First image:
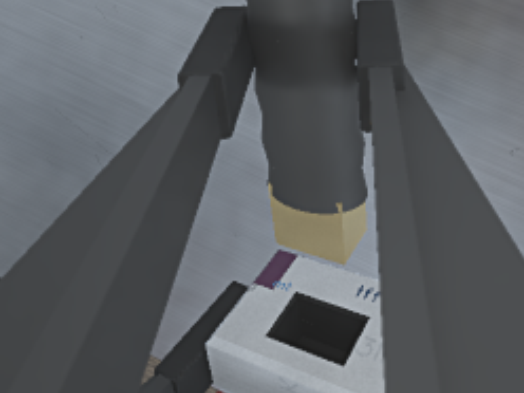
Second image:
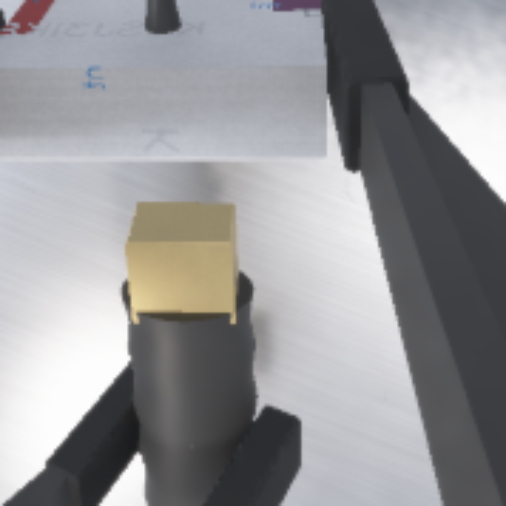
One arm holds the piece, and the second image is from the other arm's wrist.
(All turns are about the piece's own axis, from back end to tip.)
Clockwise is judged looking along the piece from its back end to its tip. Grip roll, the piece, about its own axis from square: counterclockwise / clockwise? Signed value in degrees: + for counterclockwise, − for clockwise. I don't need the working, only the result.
-25.4
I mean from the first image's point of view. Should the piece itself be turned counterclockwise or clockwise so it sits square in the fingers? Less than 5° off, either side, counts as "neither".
counterclockwise
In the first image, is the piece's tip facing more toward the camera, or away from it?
away
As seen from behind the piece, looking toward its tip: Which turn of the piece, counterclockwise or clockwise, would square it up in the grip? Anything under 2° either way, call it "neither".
counterclockwise
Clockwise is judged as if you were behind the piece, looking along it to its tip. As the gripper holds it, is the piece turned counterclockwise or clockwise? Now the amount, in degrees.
25.4° clockwise
